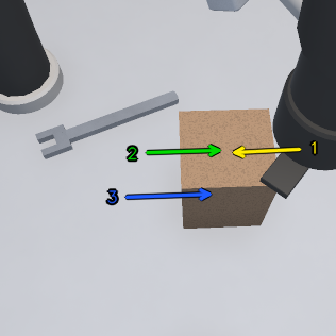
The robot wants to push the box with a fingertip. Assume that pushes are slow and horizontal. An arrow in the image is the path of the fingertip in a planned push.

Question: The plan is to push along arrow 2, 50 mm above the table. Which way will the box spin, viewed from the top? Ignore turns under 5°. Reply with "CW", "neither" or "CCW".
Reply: CW
